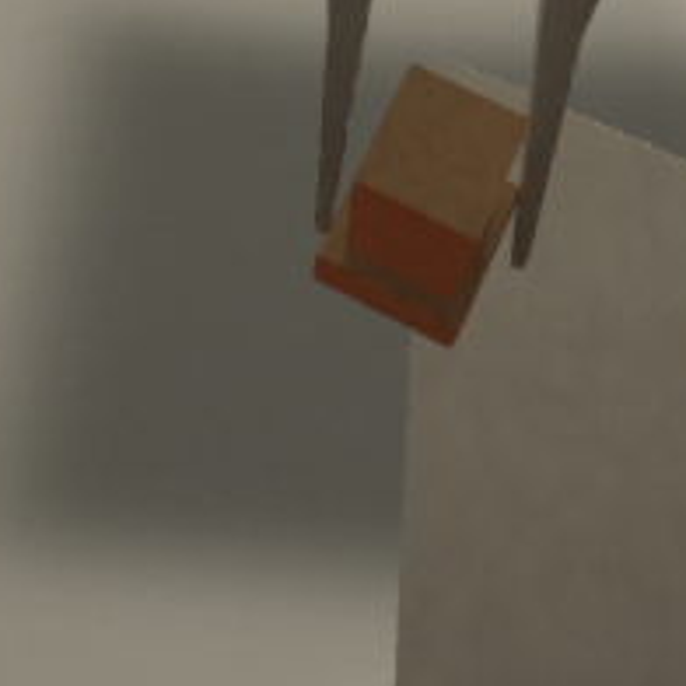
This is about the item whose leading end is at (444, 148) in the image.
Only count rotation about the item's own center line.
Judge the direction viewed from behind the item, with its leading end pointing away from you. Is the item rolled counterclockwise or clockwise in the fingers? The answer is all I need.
Counterclockwise

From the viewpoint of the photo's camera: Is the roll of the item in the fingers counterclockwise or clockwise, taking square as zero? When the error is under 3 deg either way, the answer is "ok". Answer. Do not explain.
Clockwise
